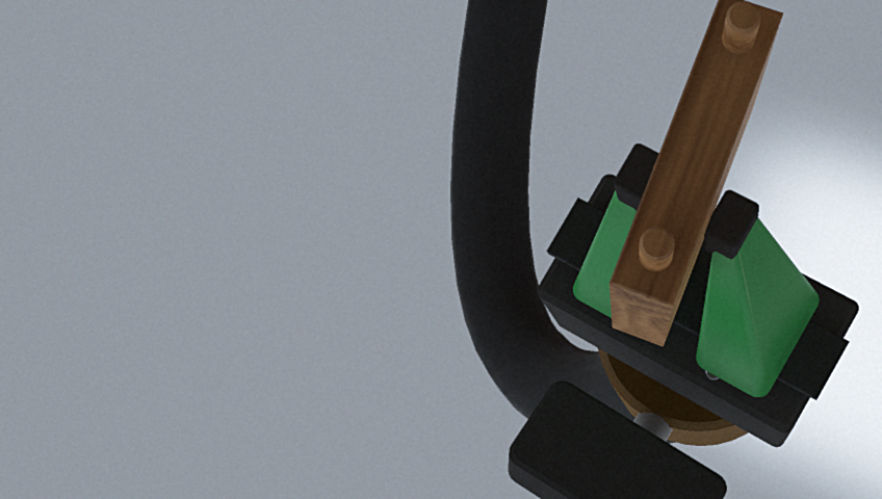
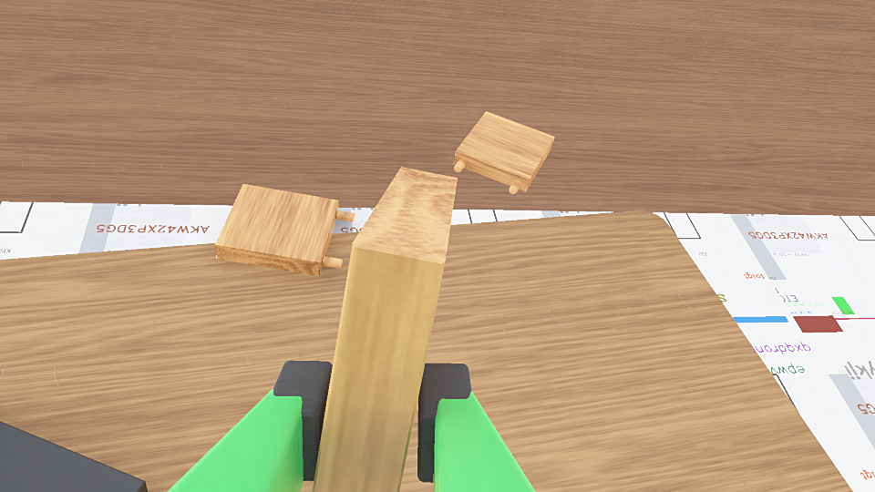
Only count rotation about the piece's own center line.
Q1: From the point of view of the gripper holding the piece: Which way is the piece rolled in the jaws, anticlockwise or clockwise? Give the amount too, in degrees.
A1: 9.0° clockwise

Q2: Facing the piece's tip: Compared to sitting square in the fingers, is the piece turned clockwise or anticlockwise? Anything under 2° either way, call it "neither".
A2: Anticlockwise

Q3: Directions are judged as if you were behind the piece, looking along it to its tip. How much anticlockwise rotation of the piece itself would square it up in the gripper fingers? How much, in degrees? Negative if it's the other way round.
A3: 9.0
